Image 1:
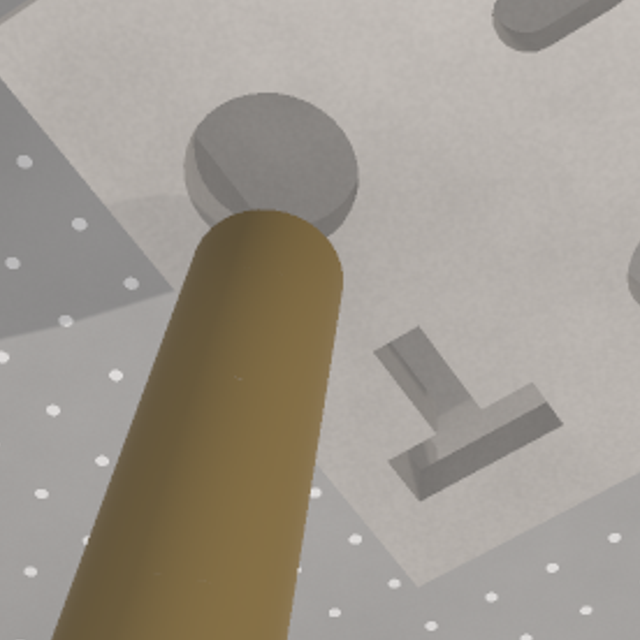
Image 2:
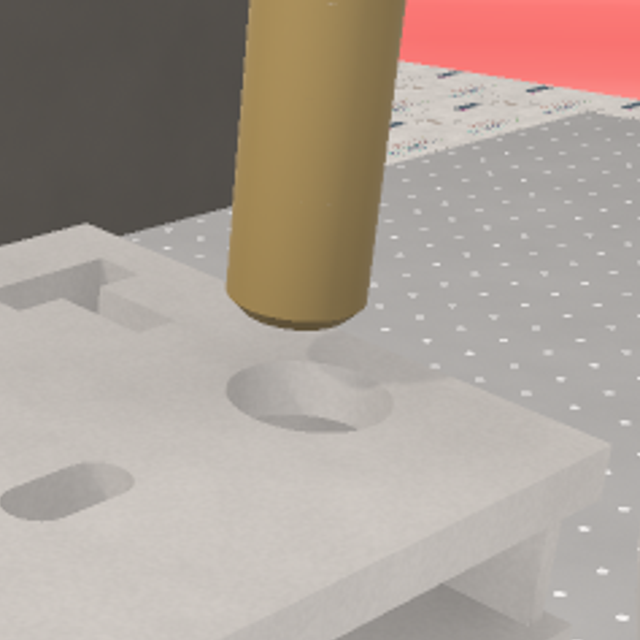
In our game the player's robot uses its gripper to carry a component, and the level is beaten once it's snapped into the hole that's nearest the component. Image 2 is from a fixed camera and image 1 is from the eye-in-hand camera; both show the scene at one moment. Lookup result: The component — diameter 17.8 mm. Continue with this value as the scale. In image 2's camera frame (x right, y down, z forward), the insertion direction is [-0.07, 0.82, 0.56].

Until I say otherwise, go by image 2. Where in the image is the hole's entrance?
x=309, y=395

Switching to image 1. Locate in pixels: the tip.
x=269, y=270

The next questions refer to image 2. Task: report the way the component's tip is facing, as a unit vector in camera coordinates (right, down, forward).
[-0.07, 0.82, 0.56]

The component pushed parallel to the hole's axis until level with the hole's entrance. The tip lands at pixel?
x=288, y=365

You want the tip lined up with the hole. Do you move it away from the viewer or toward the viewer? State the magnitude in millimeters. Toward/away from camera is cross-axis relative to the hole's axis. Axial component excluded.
8.5 mm toward

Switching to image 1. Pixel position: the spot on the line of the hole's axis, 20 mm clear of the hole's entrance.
x=249, y=248

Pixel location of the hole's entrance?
x=271, y=175

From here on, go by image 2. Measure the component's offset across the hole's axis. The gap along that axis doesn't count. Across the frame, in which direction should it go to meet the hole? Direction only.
right

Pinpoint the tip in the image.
x=294, y=309

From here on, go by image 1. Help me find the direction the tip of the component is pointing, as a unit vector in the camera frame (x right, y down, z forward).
[0.00, -0.42, 0.91]

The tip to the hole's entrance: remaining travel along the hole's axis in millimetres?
7.7 mm

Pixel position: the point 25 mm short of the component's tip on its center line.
x=240, y=381

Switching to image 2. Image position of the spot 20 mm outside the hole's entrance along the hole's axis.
x=327, y=238

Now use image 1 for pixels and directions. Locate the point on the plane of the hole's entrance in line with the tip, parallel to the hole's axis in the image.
x=276, y=242

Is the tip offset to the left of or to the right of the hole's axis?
right

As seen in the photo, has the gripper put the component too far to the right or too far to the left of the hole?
It has put it too far to the right.
